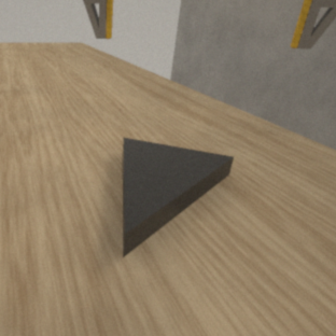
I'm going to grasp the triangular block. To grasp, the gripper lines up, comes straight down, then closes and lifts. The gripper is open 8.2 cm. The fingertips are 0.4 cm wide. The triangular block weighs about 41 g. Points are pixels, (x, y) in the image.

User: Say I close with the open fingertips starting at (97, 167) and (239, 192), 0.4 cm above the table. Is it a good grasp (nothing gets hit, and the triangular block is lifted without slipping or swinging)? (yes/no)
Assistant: yes
